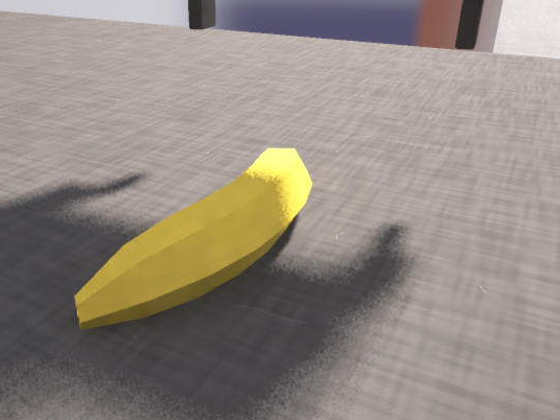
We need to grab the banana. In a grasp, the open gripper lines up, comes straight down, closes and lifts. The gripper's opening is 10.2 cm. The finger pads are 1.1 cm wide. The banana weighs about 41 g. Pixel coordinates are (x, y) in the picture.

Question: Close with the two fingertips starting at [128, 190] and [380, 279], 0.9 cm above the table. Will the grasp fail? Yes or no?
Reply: No
